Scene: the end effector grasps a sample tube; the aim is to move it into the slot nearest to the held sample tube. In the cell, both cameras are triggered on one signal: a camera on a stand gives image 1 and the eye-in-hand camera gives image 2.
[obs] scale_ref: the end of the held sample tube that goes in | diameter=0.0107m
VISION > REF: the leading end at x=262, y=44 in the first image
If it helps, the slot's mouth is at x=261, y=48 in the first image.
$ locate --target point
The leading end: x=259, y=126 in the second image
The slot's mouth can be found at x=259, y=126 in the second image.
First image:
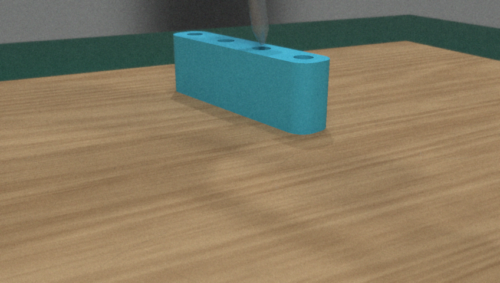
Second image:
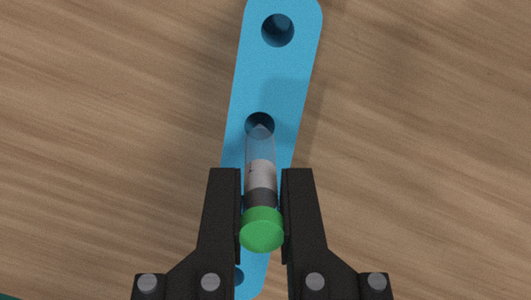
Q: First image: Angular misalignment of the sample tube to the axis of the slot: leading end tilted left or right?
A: right
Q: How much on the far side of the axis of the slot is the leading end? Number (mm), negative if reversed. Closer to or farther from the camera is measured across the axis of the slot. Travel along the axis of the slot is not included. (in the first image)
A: -0.4
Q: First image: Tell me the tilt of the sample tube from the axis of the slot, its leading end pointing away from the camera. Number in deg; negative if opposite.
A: -6
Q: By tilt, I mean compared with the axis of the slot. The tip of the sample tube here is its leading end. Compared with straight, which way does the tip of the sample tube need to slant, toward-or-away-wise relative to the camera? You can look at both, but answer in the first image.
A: Away from the camera
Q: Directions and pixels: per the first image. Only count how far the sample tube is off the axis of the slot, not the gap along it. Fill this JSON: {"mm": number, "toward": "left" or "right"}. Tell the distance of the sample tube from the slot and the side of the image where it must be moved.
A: {"mm": 0.6, "toward": "left"}
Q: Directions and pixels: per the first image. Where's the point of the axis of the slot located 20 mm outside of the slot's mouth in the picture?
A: x=261, y=16
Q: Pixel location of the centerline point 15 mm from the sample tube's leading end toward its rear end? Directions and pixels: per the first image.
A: x=259, y=20
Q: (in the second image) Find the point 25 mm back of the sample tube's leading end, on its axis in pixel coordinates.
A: x=260, y=164
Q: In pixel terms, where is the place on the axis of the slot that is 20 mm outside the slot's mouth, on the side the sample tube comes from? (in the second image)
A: x=259, y=146
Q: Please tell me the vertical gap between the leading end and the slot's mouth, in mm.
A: 2.5
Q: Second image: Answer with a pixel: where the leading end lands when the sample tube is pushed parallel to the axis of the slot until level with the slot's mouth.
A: x=259, y=124
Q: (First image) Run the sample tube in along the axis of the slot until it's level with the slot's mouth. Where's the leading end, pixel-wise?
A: x=262, y=48
